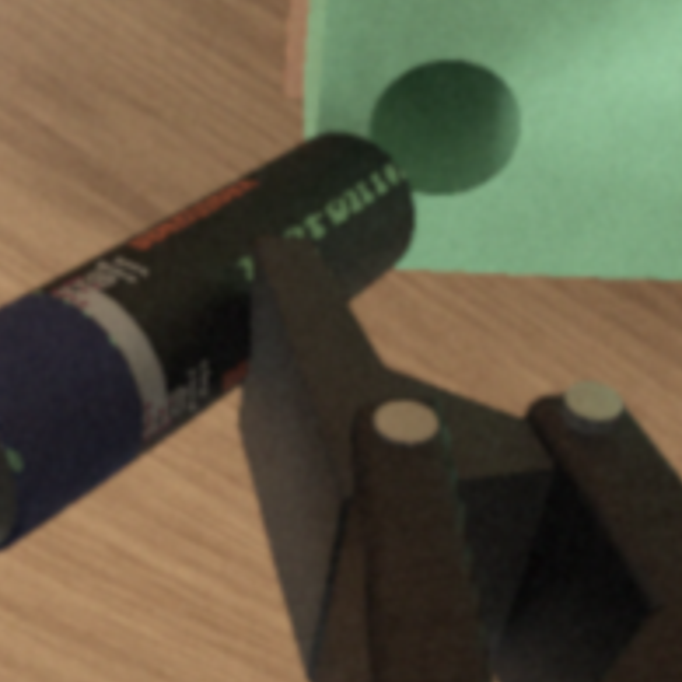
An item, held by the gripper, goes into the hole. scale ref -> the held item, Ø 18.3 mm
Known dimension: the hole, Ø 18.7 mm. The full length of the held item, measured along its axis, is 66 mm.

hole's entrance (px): [445, 129]
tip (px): [348, 204]
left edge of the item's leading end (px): [283, 201]
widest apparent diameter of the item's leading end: 155 px
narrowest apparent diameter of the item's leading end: 126 px
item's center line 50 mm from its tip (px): [64, 387]
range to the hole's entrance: 15.8 cm
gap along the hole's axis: 8 mm
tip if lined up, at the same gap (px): [451, 161]
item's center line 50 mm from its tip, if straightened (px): [357, 515]
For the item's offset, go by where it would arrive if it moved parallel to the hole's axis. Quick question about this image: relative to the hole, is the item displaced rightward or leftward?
It's displaced leftward.
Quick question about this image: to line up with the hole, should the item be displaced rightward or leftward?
It should be displaced rightward.
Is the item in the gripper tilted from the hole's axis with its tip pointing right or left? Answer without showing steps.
right
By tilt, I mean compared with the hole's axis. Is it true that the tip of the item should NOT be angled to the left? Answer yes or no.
no
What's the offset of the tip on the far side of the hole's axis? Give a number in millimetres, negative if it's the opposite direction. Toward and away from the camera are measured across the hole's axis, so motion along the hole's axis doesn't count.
4
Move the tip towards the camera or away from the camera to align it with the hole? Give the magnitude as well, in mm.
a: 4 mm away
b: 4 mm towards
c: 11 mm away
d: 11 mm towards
b
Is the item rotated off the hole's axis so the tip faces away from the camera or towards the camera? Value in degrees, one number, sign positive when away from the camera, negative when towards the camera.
14
